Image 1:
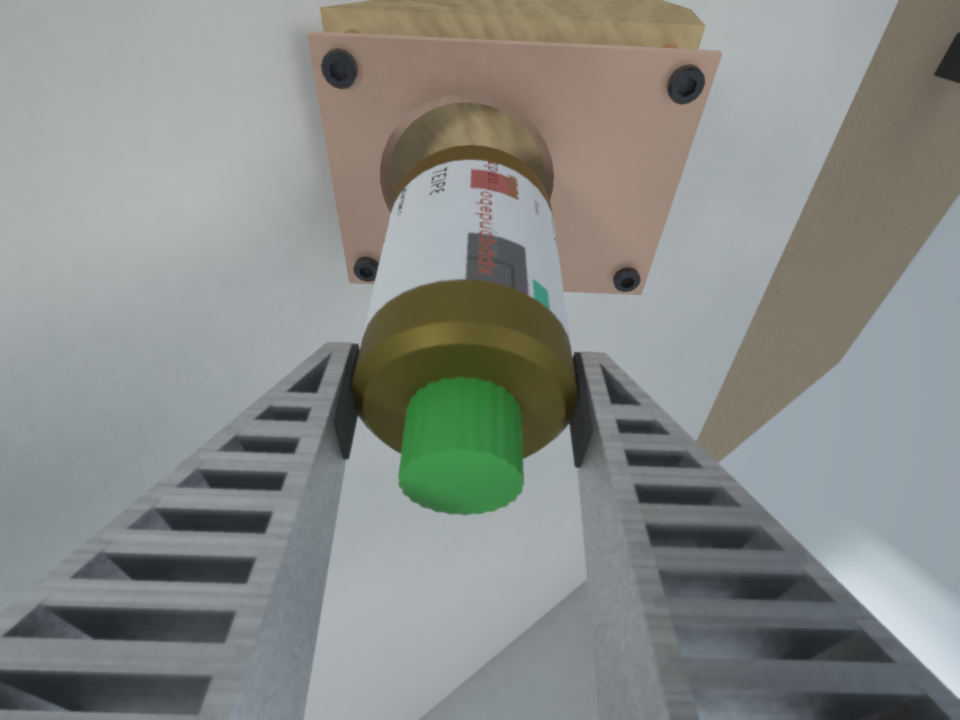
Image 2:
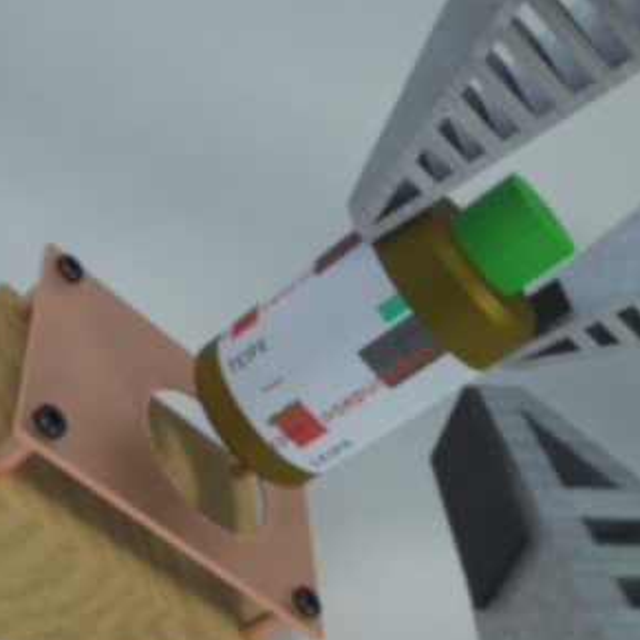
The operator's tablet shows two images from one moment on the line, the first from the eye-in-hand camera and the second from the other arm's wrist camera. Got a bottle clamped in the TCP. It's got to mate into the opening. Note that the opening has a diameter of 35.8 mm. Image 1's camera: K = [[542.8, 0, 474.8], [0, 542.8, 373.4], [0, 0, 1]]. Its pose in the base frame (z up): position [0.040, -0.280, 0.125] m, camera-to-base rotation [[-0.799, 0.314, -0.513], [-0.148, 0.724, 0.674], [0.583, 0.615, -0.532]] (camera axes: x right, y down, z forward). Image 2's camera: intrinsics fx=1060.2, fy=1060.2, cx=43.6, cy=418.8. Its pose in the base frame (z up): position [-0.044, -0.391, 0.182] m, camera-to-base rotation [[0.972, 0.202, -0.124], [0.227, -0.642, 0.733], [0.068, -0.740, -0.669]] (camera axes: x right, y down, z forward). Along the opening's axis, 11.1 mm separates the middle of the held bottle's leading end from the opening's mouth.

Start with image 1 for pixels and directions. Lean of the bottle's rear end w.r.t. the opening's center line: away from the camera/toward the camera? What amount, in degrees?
0 deg

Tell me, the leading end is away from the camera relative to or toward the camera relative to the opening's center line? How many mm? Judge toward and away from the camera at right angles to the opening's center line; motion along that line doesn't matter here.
away, 1.6 mm

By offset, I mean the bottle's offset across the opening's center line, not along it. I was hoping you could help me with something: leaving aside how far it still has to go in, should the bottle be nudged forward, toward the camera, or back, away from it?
forward
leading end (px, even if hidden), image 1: [472, 218]
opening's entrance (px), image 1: [466, 185]
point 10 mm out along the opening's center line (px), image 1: [465, 208]
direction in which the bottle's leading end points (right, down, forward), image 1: [0.02, -0.74, 0.67]
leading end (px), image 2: [246, 419]
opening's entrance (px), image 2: [212, 456]
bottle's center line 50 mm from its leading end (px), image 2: [459, 270]
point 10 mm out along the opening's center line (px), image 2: [248, 431]
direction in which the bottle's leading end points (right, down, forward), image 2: [-0.65, 0.53, 0.55]
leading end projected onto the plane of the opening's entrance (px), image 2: [206, 447]
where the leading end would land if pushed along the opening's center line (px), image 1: [473, 191]

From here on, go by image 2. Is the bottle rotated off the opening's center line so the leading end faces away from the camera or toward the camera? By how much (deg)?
0 deg

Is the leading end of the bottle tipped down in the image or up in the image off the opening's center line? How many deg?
0 deg
